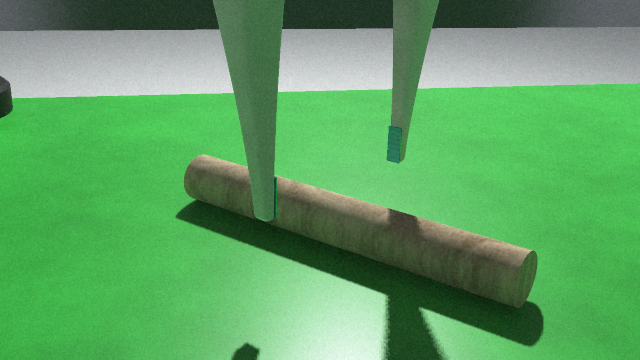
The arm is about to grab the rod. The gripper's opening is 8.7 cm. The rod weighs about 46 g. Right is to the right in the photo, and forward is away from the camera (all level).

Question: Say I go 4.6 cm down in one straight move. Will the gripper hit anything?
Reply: Yes
